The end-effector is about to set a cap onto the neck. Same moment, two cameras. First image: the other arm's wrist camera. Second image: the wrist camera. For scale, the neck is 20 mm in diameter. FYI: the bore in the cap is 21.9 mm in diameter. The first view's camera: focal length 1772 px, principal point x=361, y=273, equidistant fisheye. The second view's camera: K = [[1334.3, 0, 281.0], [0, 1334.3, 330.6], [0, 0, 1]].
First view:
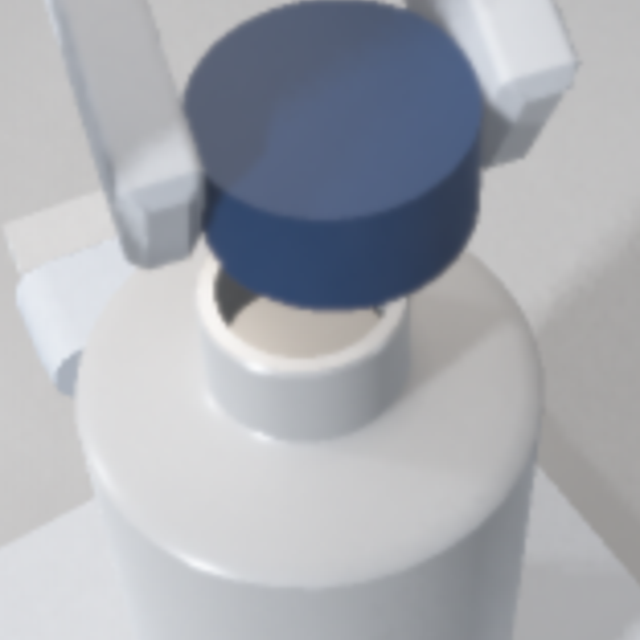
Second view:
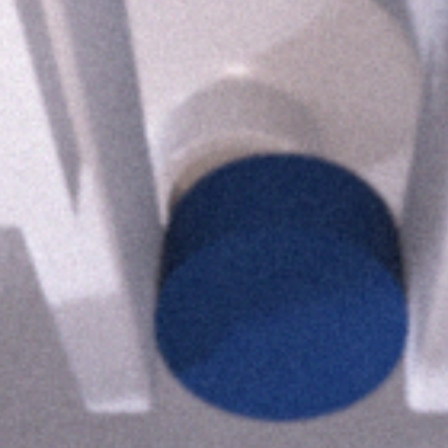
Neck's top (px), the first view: x=302, y=286
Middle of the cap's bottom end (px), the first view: x=339, y=199
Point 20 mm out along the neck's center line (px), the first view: x=293, y=139
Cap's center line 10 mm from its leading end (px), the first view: x=332, y=124
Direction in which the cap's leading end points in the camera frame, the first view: [0.04, 0.60, 0.80]
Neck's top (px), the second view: x=240, y=210
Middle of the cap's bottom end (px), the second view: x=281, y=250
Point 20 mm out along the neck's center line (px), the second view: x=243, y=326
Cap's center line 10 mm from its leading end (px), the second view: x=281, y=312
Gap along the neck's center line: 9 mm
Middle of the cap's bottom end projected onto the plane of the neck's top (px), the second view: x=278, y=200
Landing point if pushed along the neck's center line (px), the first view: x=341, y=264
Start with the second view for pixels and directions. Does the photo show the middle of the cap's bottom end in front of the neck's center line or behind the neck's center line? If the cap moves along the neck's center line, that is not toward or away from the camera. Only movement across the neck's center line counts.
In front
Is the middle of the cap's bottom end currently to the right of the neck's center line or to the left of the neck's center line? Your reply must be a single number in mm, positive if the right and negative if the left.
4
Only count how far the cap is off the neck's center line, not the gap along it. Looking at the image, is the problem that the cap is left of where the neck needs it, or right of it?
It's right of it.
